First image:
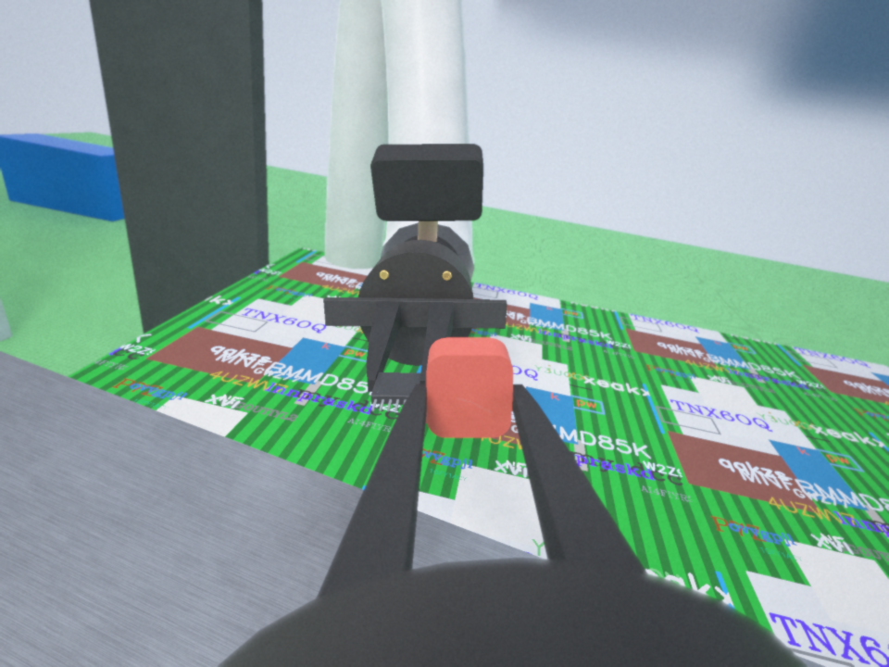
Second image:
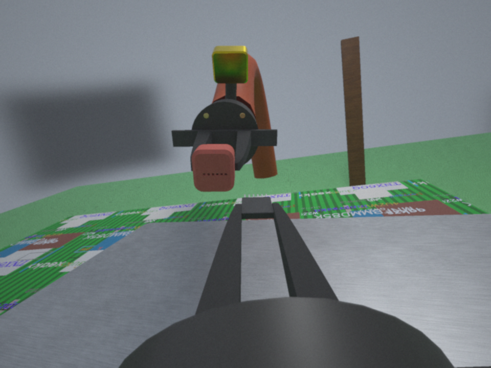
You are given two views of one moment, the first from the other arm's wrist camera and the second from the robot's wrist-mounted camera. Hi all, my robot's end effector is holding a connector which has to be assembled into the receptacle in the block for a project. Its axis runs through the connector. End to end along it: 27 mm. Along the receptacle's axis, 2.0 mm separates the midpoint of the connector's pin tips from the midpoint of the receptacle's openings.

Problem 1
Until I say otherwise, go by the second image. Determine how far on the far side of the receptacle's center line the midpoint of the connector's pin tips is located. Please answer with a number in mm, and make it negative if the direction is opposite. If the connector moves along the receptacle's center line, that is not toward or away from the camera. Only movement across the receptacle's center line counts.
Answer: 10
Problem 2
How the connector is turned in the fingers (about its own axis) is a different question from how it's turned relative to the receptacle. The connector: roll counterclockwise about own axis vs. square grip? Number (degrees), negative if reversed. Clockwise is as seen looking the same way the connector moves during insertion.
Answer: 0
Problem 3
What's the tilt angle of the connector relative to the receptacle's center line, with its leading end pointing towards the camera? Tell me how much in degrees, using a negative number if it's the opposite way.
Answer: 0
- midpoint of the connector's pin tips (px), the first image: (392, 410)
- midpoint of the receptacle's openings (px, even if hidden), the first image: (464, 378)
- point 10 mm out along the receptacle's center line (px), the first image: (463, 365)
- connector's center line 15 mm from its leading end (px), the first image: (396, 390)
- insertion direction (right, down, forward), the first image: [0.00, 0.34, -0.94]
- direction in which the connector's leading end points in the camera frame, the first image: [0.00, 0.34, -0.94]
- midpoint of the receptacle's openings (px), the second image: (215, 174)
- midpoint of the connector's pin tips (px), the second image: (255, 194)
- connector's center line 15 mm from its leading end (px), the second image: (256, 205)
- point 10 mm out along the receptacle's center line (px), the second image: (213, 180)
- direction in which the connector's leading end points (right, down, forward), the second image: [-0.02, -0.37, 0.93]
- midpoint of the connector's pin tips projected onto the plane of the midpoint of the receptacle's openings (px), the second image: (255, 193)
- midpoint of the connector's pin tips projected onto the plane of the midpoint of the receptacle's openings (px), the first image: (391, 413)
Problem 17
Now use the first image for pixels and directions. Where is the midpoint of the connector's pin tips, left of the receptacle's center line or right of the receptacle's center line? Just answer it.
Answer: left
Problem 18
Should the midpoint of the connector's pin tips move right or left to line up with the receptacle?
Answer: right
